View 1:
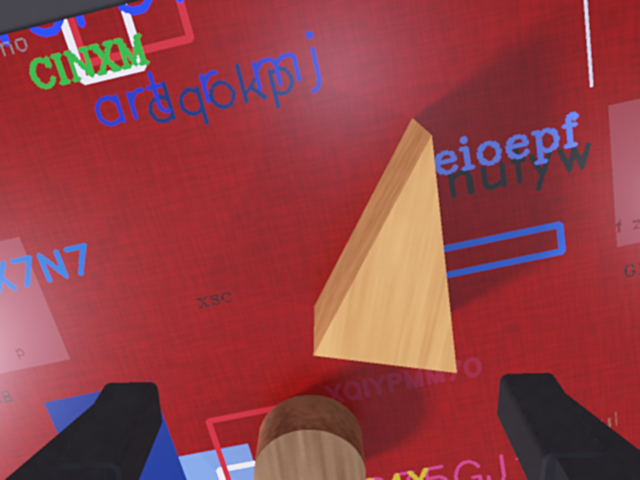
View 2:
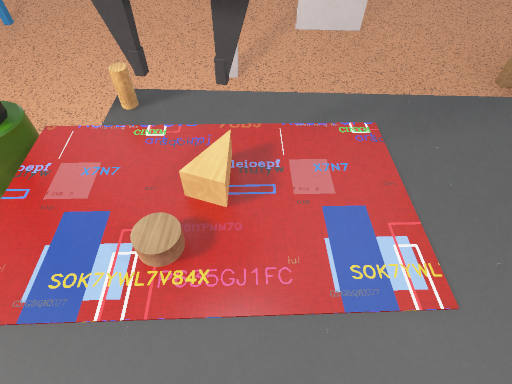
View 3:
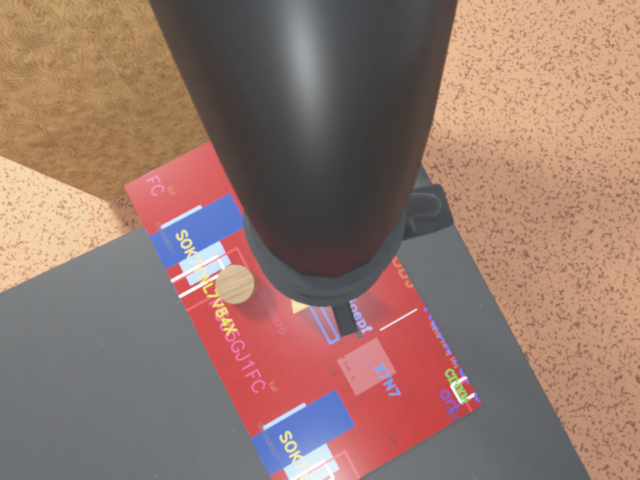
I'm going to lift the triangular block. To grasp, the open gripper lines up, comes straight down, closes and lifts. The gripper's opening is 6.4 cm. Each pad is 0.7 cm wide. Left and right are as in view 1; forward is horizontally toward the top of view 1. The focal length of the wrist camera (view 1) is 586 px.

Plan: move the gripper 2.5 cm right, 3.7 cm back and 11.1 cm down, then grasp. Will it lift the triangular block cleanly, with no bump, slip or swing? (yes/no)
yes

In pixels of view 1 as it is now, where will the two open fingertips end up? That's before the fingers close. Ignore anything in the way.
(306, 315) and (470, 312)
